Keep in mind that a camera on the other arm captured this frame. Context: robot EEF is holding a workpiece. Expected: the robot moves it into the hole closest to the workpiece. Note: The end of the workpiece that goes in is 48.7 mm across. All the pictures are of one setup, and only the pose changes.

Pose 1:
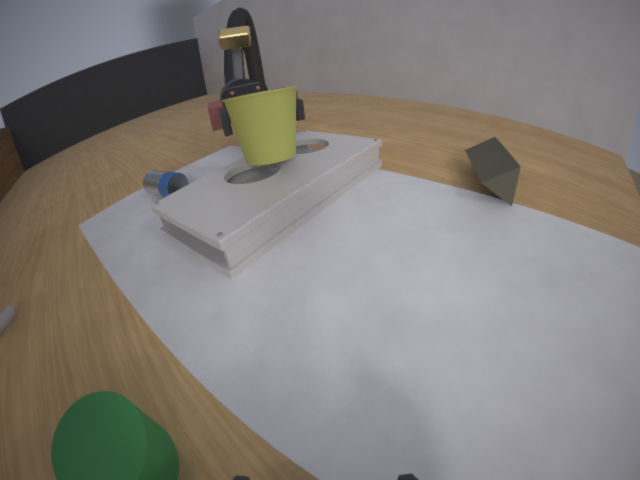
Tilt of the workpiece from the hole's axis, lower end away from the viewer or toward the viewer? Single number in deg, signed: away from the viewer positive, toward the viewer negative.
-6

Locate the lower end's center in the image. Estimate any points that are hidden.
[271, 157]

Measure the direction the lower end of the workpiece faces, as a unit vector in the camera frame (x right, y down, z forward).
[0.13, 0.86, 0.49]

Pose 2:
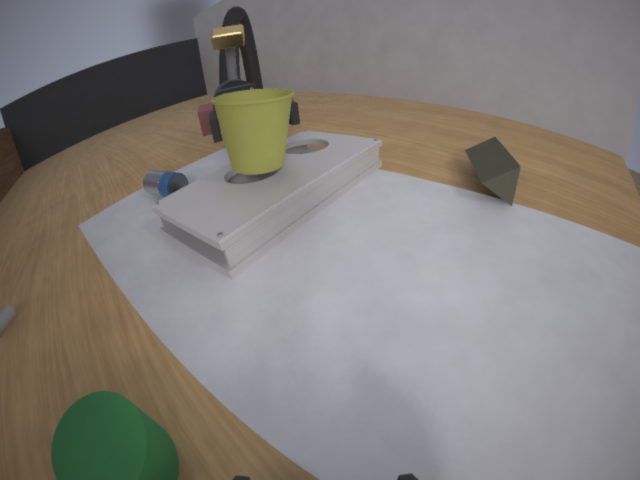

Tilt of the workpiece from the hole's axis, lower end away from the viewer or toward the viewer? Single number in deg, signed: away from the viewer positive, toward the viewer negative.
2

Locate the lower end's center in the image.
[257, 163]

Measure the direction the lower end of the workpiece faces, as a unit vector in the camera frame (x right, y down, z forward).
[-0.01, 0.80, 0.59]
